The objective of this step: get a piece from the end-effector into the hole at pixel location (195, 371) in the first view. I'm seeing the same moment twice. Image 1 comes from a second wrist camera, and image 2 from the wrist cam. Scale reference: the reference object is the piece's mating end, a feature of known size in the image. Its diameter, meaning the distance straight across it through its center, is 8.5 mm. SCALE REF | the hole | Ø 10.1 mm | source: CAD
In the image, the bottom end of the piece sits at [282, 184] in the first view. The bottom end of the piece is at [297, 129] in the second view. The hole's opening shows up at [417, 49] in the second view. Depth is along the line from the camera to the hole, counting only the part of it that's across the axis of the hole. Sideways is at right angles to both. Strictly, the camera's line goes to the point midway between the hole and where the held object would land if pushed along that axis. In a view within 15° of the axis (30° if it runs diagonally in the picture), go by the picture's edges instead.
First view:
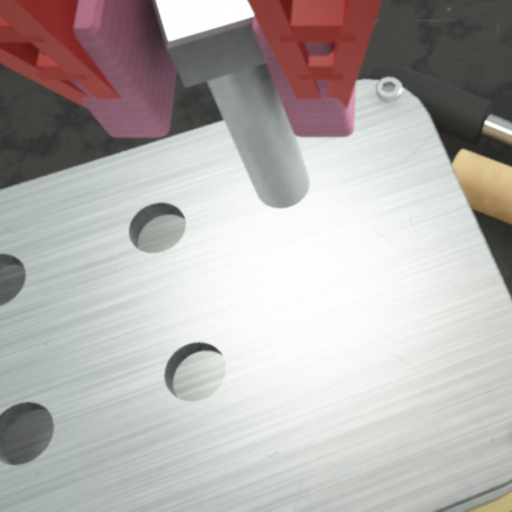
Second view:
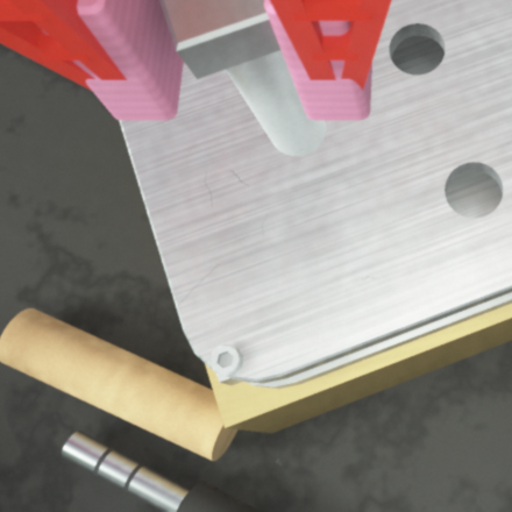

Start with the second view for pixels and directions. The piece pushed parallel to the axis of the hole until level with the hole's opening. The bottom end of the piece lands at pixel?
[321, 172]

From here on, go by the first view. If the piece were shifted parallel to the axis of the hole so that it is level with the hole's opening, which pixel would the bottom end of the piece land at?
[304, 243]

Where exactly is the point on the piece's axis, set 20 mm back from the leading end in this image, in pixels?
[255, 111]

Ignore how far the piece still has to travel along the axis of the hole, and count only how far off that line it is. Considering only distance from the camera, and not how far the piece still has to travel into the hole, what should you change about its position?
Move it closer to the camera

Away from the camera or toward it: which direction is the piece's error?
Away from the camera.

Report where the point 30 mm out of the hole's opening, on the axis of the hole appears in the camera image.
[133, 305]

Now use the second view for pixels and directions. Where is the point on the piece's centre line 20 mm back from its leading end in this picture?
[267, 73]

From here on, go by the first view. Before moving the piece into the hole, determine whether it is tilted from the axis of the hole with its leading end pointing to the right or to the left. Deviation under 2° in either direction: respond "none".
none
